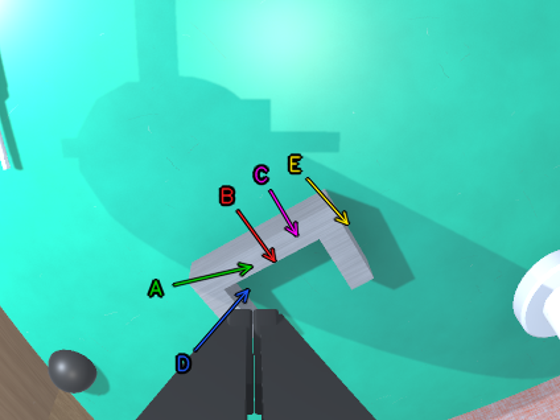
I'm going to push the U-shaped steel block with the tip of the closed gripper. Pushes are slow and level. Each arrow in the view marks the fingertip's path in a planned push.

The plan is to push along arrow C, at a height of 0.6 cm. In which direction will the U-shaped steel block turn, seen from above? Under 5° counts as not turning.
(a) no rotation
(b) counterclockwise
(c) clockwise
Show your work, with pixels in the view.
The push goes from (270, 190) to (296, 234).
In the view, it goes mostly down.
The center of mass is at (274, 262). Projected to the push's height, it's at (274, 256).
The push's line passes right of the center of mass.
Pushing down, right of the center of mass, turns it clockwise.
Answer: c
